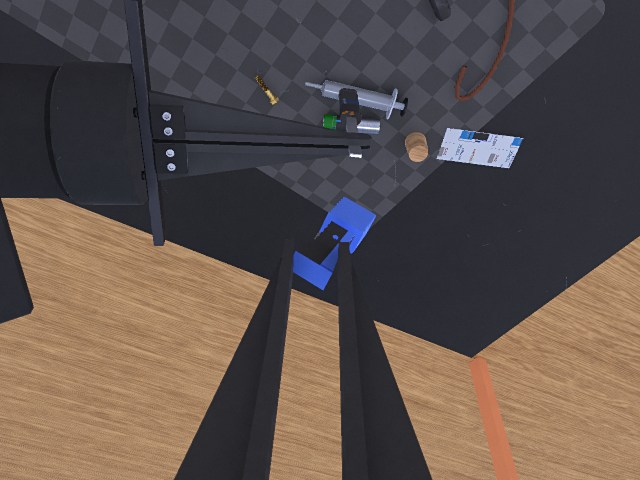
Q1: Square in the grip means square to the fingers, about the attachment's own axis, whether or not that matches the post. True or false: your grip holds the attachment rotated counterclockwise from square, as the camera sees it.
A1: False
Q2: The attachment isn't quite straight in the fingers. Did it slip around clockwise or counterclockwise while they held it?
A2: It slipped around clockwise, 20 degrees.
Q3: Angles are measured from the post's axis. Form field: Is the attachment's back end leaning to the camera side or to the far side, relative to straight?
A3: The back end leans 7° to the camera side.
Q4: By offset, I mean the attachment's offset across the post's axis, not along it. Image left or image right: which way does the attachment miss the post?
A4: Image left
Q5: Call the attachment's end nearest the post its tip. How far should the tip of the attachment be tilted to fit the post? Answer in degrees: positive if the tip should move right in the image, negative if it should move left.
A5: -21°
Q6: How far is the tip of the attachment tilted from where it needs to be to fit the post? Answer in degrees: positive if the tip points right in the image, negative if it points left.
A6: +21°
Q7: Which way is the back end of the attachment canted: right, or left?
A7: It's canted left.
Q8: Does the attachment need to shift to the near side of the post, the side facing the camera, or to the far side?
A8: near
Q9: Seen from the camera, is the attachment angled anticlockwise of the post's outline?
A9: No
